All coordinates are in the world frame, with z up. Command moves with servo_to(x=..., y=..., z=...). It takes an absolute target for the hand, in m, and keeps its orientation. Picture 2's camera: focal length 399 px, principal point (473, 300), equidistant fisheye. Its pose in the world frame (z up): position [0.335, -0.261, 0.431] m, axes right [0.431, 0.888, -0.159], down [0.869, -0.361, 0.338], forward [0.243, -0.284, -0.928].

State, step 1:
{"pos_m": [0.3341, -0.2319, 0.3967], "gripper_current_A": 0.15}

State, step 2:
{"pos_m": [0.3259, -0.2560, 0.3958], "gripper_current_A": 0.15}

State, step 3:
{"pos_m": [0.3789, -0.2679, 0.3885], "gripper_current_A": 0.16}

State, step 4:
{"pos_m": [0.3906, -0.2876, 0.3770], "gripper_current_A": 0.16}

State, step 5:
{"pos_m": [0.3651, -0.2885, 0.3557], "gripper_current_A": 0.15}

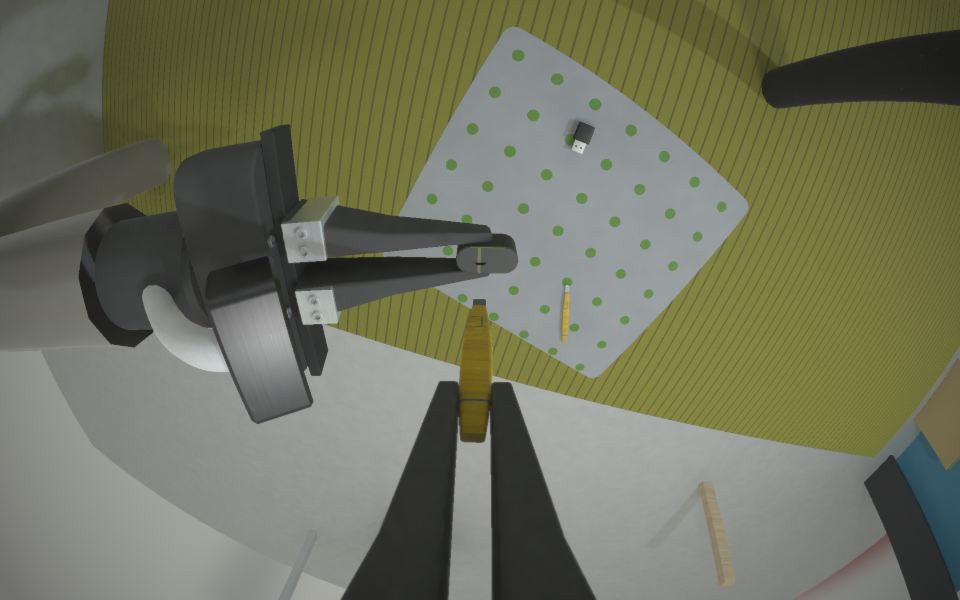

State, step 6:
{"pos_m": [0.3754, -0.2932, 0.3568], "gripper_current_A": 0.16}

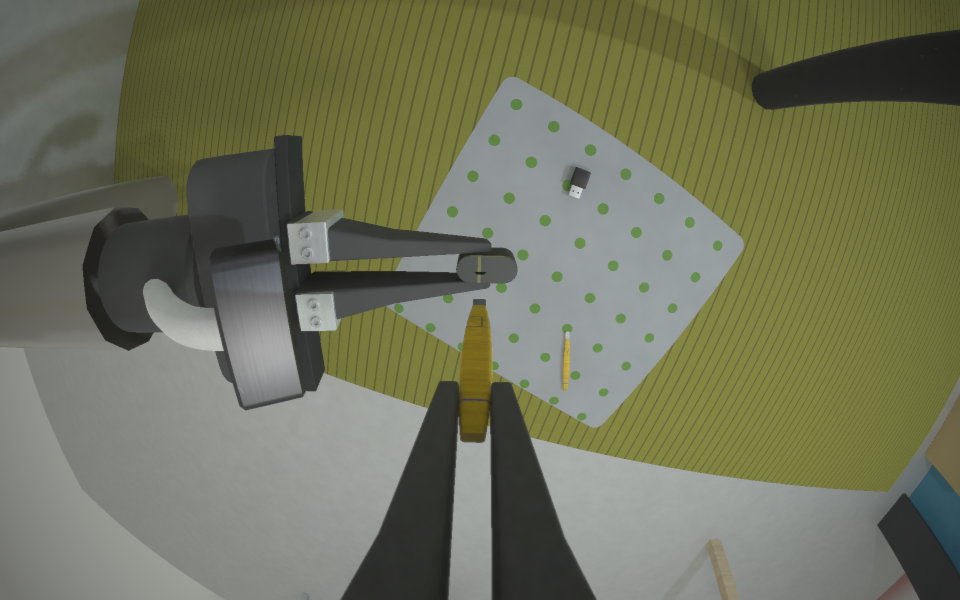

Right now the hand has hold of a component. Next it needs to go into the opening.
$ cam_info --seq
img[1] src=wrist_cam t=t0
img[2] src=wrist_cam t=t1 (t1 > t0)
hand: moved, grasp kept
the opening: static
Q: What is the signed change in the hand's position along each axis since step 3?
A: [-0.0035, -0.0253, -0.0317]
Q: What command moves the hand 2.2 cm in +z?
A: servo_to(x=0.3754, y=-0.2932, z=0.3788)
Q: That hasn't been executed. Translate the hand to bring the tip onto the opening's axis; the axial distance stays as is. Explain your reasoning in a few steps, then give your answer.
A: Now at [0.3754, -0.2932, 0.3568]
Move by [-0.0020, 0.0012, 0.0000]
x: 0.3754 - 0.0020 = 0.3734
y: -0.2932 + 0.0012 = -0.2920
z: 0.3568 + 0.0000 = 0.3568
=> servo_to(x=0.3734, y=-0.2920, z=0.3568)
